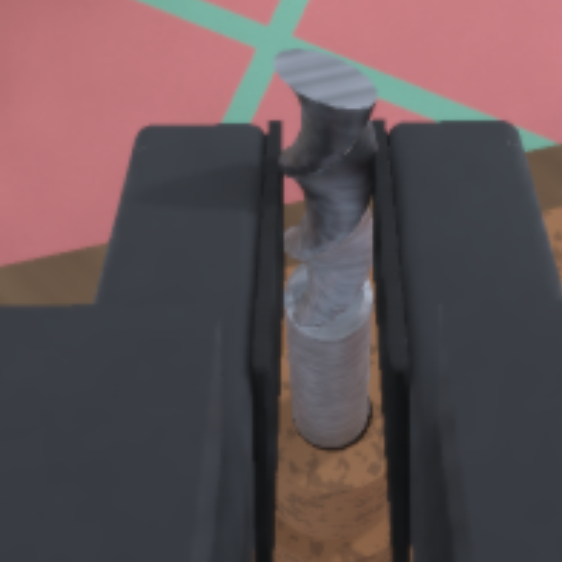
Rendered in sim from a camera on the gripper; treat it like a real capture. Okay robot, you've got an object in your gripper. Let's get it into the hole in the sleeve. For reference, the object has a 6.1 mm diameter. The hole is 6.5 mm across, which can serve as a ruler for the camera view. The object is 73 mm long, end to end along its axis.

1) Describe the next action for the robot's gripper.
It's lined up and straight, so guide it straight in.
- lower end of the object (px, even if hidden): (330, 412)
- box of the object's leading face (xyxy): [300, 382, 360, 441]
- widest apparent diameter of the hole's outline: 81 px
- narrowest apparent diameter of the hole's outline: 79 px
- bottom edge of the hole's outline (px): (332, 451)
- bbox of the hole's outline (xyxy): [292, 372, 372, 451]
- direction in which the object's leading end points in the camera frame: [0.02, 0.41, 0.91]
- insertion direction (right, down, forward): [0.02, 0.41, 0.91]
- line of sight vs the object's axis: 14°
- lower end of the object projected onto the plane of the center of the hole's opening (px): (330, 412)
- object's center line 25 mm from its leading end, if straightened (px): (328, 326)
